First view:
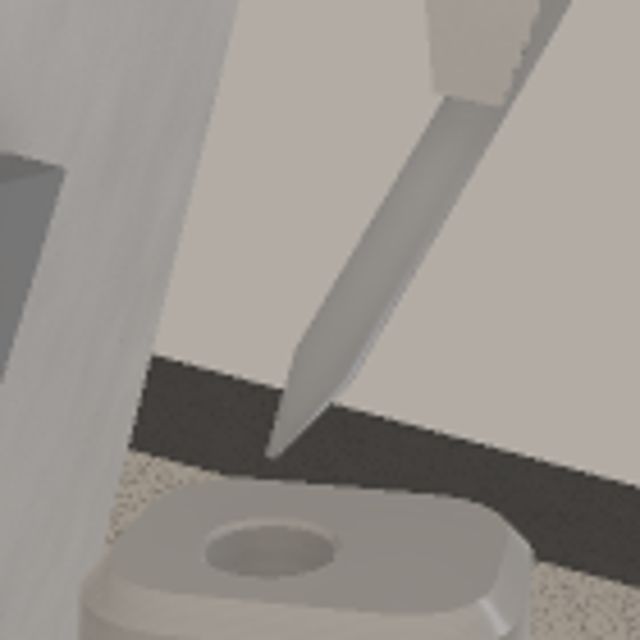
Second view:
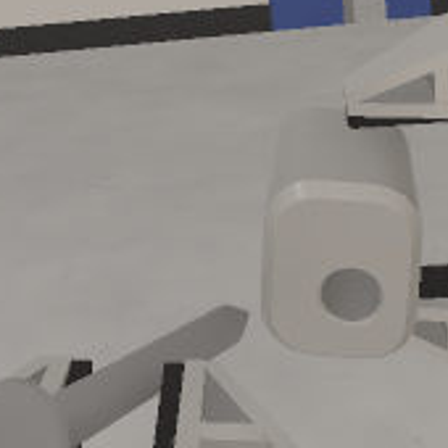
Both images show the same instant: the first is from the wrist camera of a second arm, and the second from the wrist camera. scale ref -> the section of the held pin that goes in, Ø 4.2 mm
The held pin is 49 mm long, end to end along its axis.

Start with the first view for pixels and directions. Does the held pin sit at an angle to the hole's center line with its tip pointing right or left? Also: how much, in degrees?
Left, 29 degrees

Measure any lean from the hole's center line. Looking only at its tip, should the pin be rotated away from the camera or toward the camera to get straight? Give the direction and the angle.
Away from the camera, 13°

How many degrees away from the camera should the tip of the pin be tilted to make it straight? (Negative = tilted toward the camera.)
13°

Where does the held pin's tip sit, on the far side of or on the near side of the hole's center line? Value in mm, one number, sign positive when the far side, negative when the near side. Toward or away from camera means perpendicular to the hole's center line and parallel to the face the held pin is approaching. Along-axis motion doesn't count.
12.6

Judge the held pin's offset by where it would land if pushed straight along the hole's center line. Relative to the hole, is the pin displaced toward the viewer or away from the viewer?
Away from the viewer
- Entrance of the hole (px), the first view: (270, 546)
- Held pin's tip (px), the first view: (270, 456)
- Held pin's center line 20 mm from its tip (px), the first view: (434, 175)
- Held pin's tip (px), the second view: (247, 313)
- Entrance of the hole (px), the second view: (351, 297)
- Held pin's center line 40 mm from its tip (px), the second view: (70, 416)
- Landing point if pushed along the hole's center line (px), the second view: (247, 311)
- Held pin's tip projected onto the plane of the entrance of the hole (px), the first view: (270, 461)

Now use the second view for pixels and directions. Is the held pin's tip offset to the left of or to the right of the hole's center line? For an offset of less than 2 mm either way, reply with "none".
Left

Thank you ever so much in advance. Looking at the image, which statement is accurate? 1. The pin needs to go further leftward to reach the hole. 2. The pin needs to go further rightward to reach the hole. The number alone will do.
2

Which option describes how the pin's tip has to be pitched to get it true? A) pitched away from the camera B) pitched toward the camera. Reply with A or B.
B

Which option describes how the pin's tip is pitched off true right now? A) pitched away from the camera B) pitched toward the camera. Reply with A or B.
A
